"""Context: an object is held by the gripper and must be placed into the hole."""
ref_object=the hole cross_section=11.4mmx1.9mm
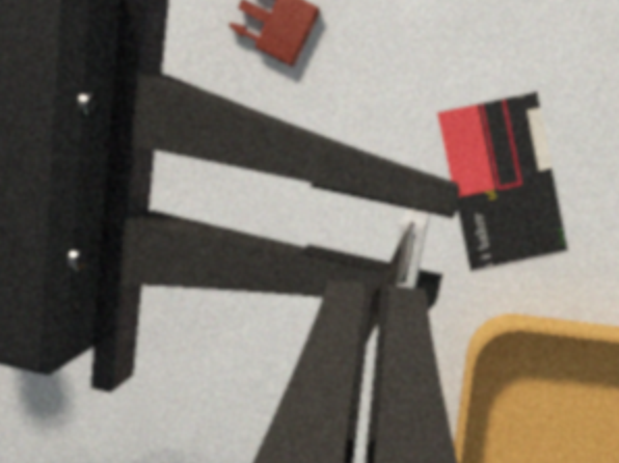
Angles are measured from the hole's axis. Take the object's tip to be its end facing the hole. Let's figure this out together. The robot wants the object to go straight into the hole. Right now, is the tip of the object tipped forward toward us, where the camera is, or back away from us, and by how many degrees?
Forward toward us, 18 degrees.

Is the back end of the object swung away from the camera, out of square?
Yes

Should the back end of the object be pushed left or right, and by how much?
Right, 5°

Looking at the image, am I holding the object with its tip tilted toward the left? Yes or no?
No

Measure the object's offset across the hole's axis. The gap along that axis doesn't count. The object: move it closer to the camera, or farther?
Farther
